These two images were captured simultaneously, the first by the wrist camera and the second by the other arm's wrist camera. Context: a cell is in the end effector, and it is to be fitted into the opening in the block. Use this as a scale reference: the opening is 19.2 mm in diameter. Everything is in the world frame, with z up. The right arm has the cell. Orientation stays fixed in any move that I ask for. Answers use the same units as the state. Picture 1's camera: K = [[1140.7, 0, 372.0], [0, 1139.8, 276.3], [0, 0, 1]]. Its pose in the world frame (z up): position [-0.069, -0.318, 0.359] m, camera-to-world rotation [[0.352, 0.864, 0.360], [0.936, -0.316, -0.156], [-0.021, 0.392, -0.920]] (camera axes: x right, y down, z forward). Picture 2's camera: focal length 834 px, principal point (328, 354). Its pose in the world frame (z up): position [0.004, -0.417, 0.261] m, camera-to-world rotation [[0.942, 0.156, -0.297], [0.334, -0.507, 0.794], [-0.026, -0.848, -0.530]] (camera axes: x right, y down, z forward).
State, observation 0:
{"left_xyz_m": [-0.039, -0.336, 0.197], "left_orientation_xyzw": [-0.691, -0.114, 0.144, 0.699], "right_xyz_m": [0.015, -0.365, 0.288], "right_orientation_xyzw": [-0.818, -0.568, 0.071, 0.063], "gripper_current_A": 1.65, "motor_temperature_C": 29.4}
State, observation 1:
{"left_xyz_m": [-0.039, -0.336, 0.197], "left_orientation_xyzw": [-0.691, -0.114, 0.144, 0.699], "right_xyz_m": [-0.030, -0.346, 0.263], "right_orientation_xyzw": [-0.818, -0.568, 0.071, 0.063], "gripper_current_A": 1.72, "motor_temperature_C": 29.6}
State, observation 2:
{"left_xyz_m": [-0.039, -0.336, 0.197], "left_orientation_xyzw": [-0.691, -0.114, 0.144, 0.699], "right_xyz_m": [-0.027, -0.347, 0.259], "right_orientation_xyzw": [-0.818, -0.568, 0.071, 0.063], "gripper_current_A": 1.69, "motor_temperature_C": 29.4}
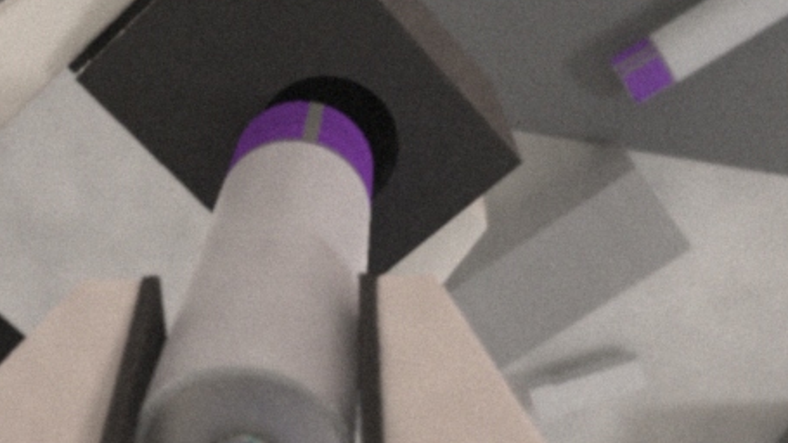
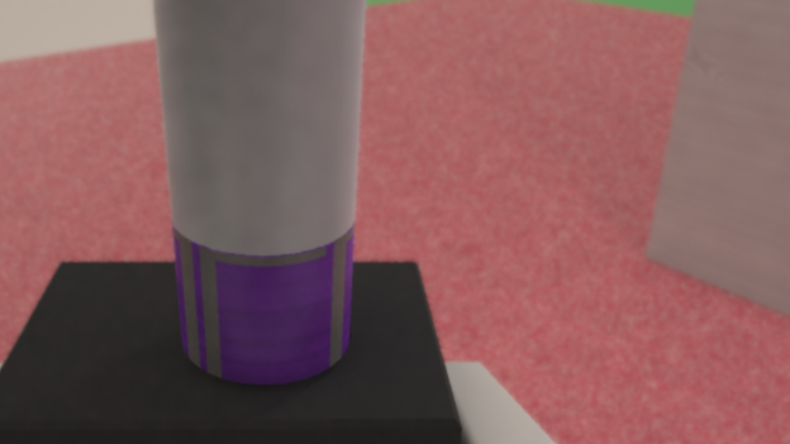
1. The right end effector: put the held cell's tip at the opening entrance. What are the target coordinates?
[-0.028, -0.343, 0.258]
